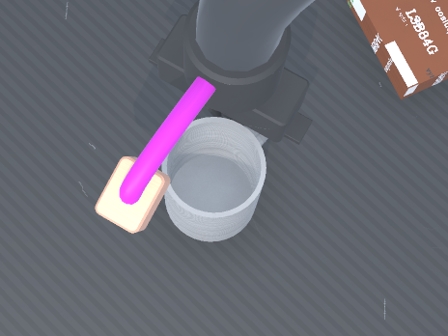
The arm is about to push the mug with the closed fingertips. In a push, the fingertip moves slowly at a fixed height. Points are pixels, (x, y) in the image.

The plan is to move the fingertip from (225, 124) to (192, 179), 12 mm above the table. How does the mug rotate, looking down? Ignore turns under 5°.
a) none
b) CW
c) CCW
c
